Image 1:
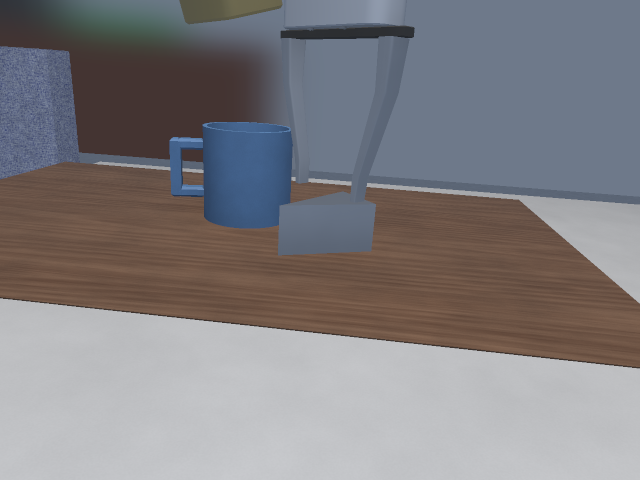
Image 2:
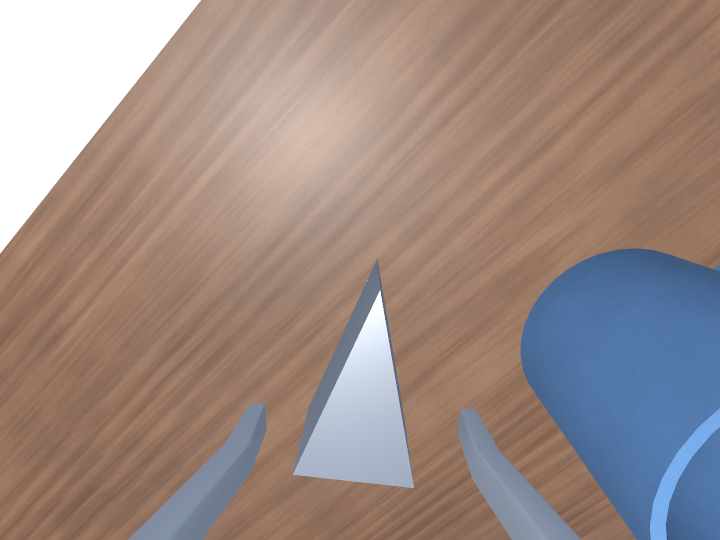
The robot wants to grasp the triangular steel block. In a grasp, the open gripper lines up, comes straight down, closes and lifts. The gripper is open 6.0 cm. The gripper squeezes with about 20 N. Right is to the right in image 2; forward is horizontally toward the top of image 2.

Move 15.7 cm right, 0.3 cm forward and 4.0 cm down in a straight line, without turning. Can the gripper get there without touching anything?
No
